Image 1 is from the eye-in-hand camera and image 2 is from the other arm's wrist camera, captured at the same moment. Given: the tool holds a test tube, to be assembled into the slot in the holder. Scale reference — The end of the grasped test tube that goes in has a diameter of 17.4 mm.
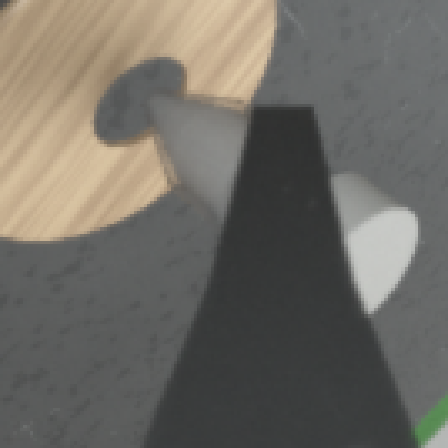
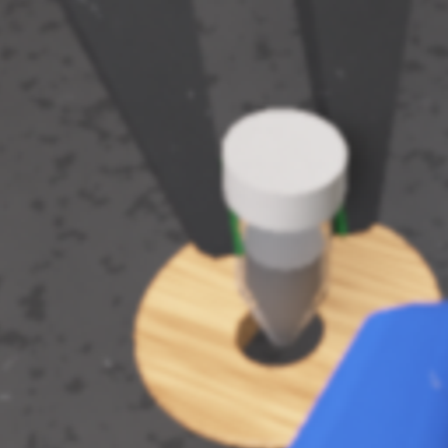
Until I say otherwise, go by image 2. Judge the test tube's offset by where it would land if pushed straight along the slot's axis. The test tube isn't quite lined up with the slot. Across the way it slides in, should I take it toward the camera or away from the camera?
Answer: away
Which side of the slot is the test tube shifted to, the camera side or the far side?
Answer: The camera side, 1.9 mm.
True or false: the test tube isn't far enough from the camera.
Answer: True
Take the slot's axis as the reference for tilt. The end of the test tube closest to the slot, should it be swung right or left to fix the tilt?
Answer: It should be swung right.
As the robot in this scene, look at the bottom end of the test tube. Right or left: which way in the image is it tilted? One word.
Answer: left
